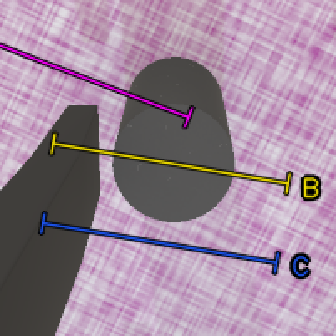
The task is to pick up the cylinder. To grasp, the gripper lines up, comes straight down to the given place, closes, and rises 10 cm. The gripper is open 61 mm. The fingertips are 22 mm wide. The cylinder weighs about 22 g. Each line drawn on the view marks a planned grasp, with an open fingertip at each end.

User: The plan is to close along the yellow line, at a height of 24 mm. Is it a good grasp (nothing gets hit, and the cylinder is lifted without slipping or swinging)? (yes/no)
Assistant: yes
